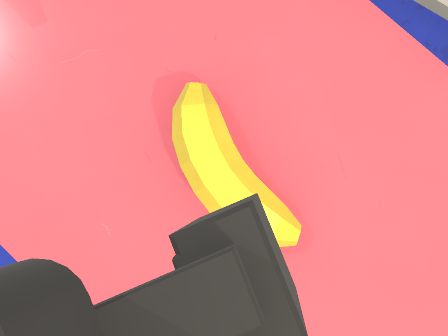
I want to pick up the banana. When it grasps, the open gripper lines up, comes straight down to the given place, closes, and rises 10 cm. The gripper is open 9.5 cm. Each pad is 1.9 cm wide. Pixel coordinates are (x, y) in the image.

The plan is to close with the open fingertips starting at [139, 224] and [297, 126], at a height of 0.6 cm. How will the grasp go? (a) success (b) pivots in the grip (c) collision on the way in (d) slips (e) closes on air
a
